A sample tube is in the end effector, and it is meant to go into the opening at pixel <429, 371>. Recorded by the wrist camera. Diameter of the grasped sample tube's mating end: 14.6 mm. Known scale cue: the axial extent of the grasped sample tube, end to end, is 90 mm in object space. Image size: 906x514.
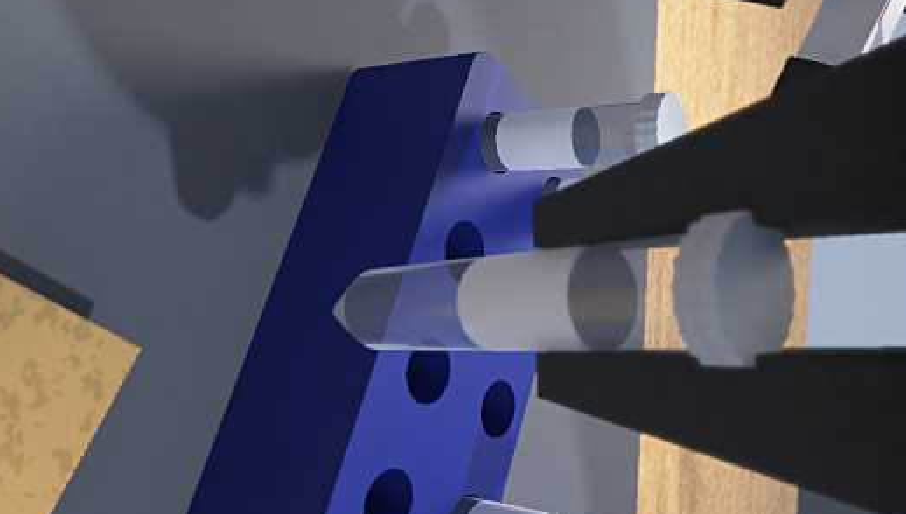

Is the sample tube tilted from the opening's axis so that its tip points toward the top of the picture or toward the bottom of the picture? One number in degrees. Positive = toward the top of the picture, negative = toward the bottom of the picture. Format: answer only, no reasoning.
-3

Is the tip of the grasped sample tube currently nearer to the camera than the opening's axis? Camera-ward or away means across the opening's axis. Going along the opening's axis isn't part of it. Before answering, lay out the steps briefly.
Tip at (342,311), opening at (429,371)
Gap along the axis ≈ 10.1 mm
Pushed straight in, it lands at (305,308)
Its miss has a component of 128.1 px nearer to the camera
Scale that way ≈ 3.27 px/mm
Offset = 128.1 / 3.27 = 39.2 mm
Final answer: yes

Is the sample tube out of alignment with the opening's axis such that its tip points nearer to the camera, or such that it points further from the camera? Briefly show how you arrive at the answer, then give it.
Tip at (342,311)
50 mm back along its center line: (519,302)
If it were straight, that would be at (564,328)
The difference has a component of 39.7 px nearer to the camera
At about 3.47 px/mm, that's 39.7 / 3.47 = 11.4 mm
Its back end leans asin(11.4 / 50) = 13° that way, so its tip points further from the camera
Final answer: further

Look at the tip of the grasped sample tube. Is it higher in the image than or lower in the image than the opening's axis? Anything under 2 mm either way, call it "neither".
higher
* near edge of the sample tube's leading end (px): (333,310)
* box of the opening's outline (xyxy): [406, 338, 450, 404]
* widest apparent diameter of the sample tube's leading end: 19 px
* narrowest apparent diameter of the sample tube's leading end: 17 px
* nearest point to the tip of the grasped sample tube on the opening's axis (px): (461,375)
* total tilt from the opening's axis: 14°
